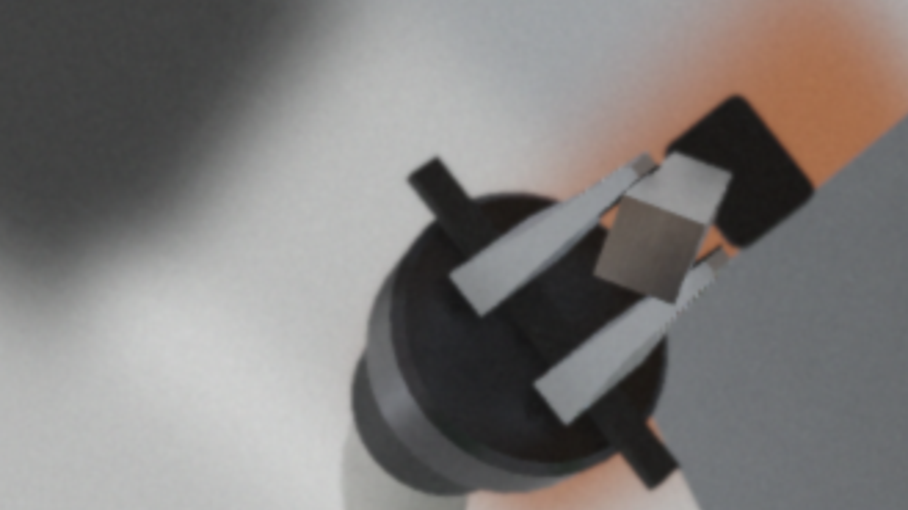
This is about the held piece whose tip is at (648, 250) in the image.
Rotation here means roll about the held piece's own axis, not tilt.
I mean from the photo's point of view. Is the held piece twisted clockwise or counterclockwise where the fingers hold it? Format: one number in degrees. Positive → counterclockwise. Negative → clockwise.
31

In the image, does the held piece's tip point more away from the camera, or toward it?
toward

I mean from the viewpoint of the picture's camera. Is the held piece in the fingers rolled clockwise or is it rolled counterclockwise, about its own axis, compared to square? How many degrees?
counterclockwise, 31 deg
